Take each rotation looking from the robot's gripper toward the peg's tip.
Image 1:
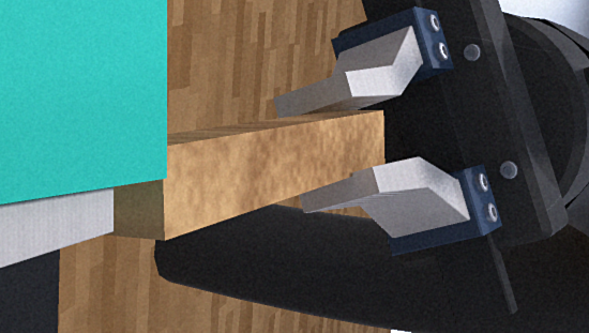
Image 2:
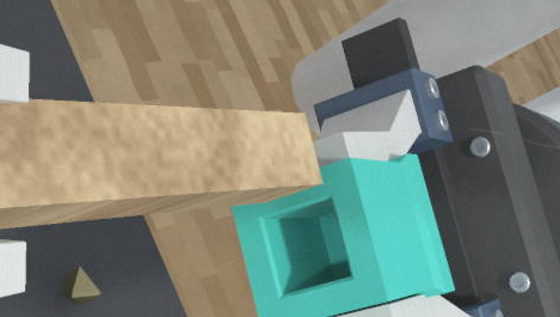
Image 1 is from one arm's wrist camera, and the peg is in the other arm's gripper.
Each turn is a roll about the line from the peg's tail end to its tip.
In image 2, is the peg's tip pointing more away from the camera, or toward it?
away
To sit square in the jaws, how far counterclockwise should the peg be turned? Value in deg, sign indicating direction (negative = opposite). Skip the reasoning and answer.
-17
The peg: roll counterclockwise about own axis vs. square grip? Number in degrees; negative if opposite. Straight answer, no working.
+17
